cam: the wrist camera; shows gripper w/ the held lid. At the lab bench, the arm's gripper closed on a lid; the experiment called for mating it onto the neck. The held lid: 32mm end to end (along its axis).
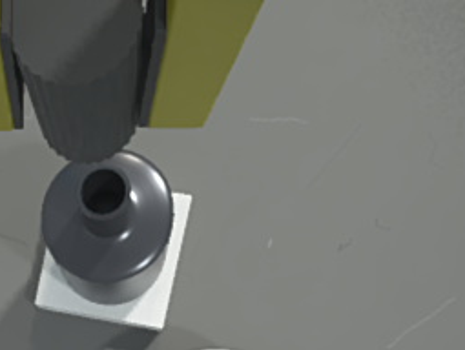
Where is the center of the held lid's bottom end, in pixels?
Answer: (89, 112)
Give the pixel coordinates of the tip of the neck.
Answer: (103, 191)
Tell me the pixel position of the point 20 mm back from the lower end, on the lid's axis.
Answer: (81, 58)
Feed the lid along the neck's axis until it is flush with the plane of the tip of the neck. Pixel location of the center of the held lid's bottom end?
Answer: (100, 184)
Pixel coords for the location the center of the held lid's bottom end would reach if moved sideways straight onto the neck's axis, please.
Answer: (93, 122)
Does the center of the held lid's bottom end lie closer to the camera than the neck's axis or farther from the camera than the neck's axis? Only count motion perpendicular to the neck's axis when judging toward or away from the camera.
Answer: Farther
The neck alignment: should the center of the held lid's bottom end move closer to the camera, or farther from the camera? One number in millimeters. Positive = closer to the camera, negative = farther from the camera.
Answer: +2
